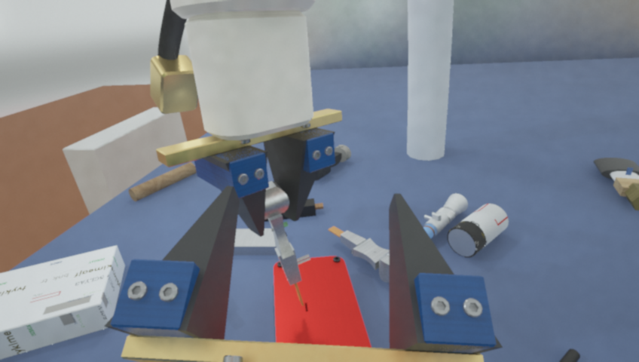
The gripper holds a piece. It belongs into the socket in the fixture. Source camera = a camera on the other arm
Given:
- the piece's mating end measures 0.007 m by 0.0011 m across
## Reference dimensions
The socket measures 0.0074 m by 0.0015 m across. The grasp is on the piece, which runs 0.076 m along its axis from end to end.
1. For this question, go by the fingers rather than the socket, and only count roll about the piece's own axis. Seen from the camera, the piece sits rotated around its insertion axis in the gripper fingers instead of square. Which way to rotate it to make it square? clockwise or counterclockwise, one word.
counterclockwise

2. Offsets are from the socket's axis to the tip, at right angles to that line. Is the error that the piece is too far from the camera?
No

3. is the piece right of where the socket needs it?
no

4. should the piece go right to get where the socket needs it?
yes

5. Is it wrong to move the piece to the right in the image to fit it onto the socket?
No

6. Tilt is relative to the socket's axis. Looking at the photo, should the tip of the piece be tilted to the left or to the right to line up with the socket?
To the left.

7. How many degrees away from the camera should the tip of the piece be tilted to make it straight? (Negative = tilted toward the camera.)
8°

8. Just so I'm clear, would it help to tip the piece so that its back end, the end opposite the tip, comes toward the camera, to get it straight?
Yes
